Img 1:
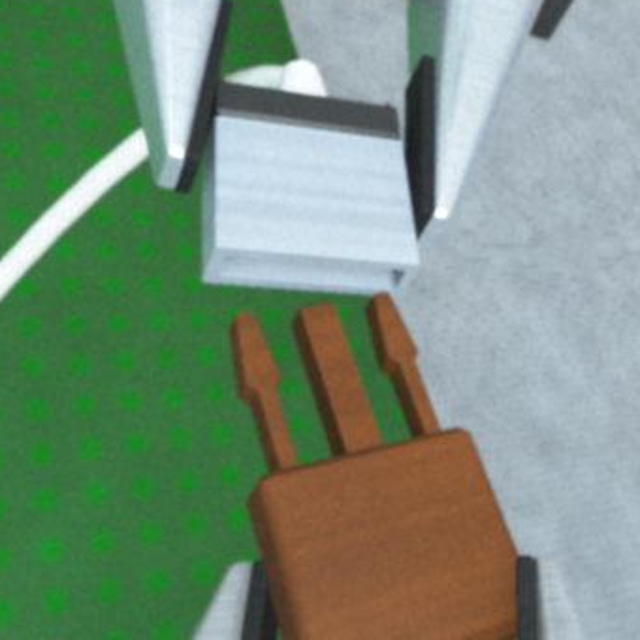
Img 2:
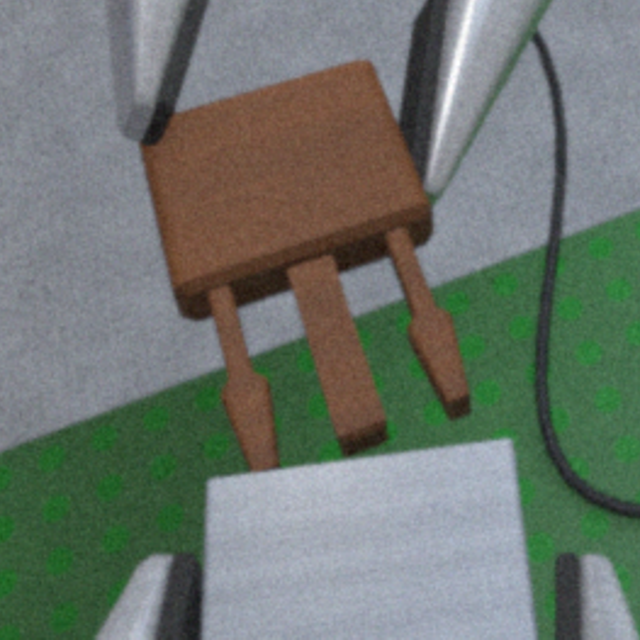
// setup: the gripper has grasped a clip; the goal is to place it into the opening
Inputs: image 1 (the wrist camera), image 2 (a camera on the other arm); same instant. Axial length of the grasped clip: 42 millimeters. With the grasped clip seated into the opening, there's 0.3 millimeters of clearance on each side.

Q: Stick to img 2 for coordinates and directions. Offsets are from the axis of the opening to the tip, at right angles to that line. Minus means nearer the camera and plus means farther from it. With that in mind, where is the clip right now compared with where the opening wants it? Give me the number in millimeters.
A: +1.9 mm

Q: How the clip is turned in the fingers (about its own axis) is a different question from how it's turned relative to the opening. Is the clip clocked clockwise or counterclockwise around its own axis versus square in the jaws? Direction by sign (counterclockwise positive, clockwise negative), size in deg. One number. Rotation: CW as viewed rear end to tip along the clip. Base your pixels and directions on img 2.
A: -27

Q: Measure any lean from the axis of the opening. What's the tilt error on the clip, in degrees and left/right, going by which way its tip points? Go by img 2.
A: 14° right

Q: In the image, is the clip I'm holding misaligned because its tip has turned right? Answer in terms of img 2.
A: Yes
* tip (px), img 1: (311, 310)
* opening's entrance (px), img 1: (313, 273)
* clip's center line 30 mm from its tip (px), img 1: (391, 551)
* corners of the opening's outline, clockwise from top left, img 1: (224, 254), (406, 270), (394, 290), (215, 276)
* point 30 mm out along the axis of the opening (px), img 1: (330, 515)
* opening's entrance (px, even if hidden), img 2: (365, 478)
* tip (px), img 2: (365, 443)
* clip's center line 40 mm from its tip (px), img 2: (262, 116)
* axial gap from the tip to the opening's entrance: 4.2 mm
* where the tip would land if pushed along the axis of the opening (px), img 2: (367, 488)
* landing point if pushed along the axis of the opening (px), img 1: (309, 281)

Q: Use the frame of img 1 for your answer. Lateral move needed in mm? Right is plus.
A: 0.6 mm

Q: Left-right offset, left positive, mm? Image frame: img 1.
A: 0.6 mm
